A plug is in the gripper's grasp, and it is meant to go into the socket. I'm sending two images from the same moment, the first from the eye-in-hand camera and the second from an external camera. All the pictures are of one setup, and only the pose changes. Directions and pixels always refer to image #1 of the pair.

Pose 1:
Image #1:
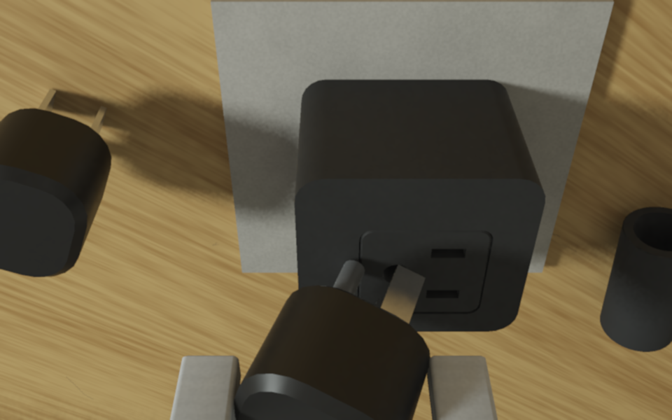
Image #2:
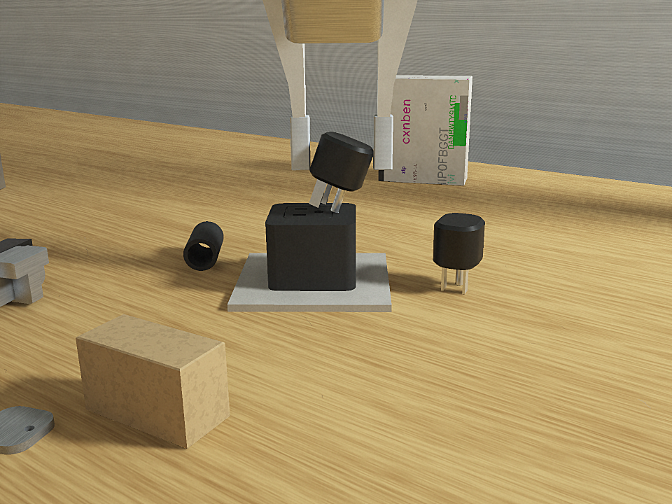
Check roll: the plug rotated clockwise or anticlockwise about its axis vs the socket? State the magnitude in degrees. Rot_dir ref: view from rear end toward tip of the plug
clockwise, 18 degrees

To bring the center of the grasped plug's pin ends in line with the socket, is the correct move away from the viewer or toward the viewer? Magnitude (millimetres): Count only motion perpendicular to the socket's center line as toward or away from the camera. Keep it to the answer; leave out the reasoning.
away, 2.5 mm

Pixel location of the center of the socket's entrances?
[422, 274]

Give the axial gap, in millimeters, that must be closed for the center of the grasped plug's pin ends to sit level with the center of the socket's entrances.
2.7 mm

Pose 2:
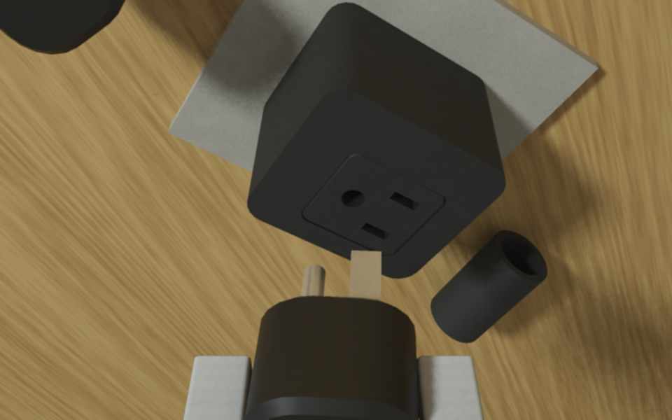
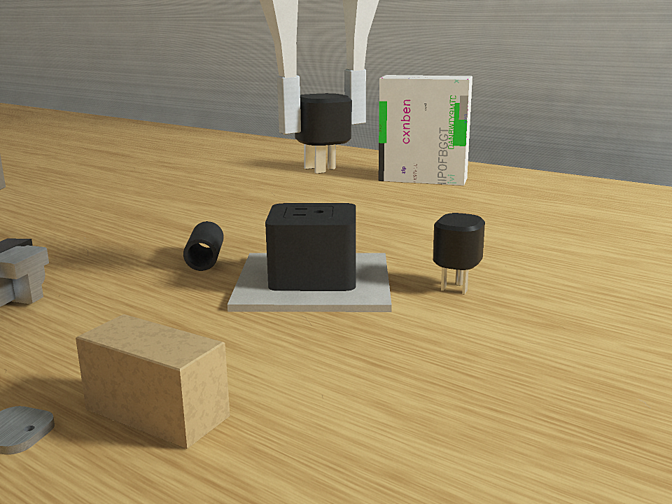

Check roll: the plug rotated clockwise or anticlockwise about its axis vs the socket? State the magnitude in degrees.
anticlockwise, 32 degrees

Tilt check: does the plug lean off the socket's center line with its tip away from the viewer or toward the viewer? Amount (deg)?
away, 1 degree

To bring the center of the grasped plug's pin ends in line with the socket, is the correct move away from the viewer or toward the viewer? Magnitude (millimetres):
away, 4.7 mm

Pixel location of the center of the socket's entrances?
[372, 208]

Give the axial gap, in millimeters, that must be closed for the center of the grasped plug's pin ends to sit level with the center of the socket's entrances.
25.1 mm

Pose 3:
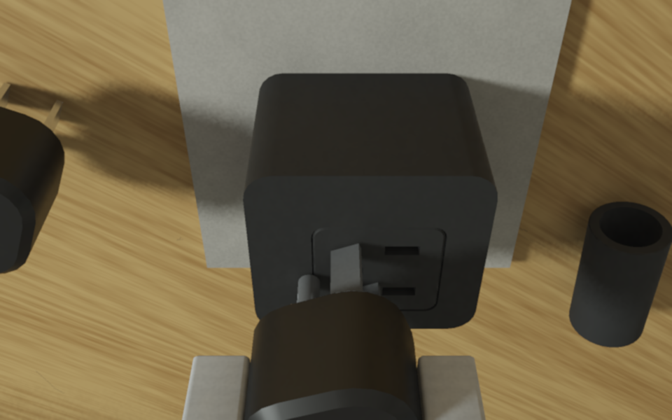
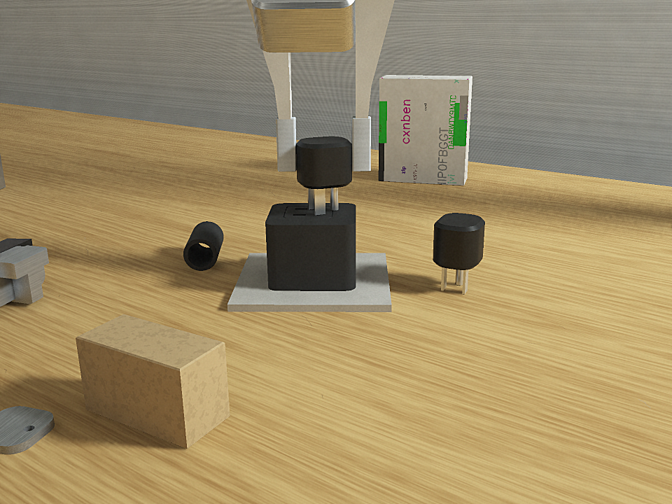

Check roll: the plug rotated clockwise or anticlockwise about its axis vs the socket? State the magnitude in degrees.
anticlockwise, 21 degrees

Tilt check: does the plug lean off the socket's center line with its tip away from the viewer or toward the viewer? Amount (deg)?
0 degrees

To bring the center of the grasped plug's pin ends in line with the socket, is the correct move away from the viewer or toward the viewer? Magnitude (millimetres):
toward, 0.2 mm

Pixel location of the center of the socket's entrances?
[377, 271]

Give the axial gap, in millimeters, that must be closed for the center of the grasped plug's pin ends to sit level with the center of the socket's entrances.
0.2 mm

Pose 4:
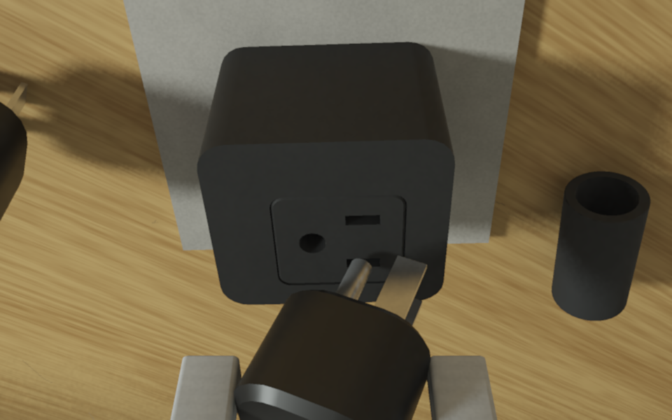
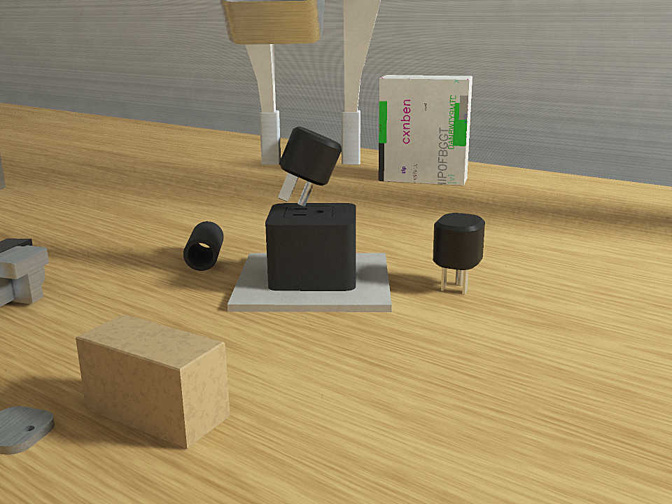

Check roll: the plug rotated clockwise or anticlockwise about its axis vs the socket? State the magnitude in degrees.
clockwise, 2 degrees

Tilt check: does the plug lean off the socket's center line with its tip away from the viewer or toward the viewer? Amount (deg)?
toward, 5 degrees

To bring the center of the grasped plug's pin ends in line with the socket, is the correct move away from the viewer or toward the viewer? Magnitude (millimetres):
toward, 4.7 mm

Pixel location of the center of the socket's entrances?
[339, 242]

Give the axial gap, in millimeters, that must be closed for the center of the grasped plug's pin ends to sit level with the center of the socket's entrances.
5.0 mm

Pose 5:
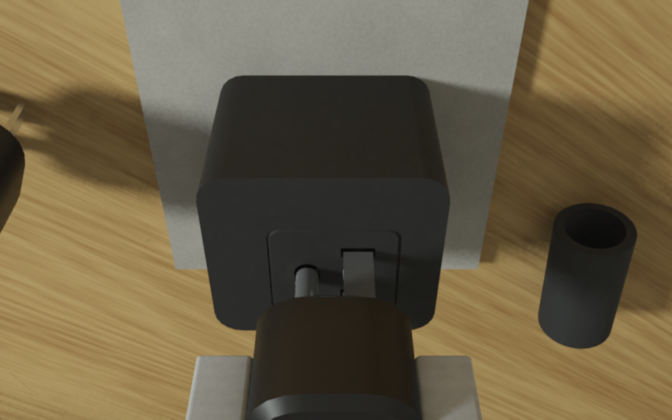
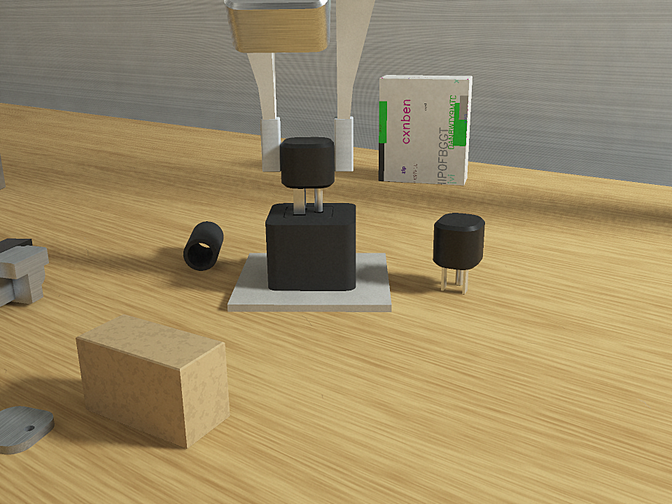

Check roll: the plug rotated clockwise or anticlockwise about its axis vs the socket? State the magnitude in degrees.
0 degrees

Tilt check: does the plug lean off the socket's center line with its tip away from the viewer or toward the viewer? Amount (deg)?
0 degrees

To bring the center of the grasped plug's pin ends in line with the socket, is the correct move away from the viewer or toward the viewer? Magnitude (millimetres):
0.0 mm

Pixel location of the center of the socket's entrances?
[333, 273]

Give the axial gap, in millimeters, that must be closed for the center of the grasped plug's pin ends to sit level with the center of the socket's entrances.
0.2 mm

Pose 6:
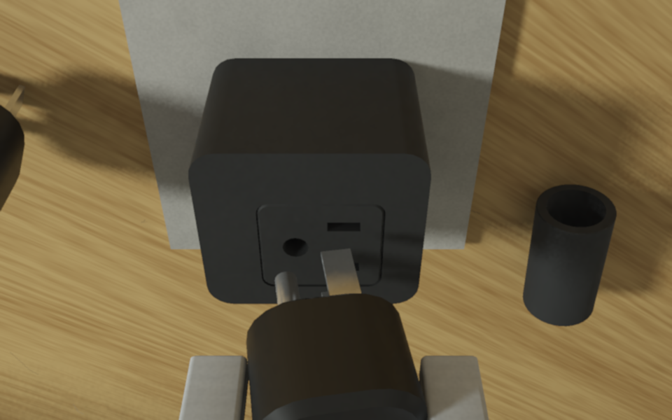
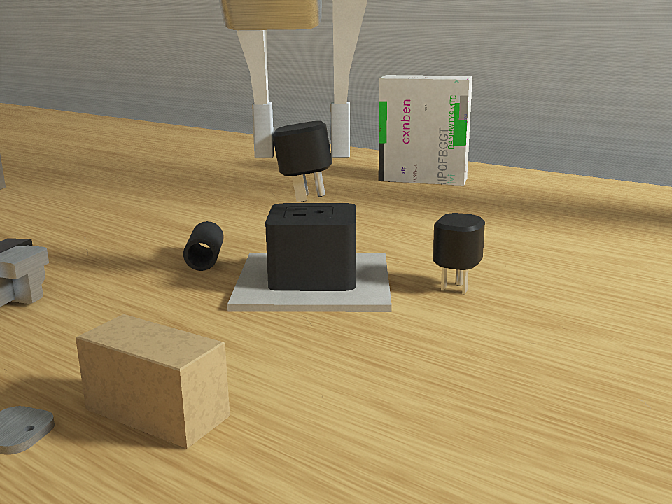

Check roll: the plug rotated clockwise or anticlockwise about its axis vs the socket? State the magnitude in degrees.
0 degrees

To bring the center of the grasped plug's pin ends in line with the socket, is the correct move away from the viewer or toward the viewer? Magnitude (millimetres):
away, 0.2 mm

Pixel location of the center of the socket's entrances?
[321, 247]

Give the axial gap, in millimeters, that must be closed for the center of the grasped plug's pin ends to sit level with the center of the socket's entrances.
8.9 mm
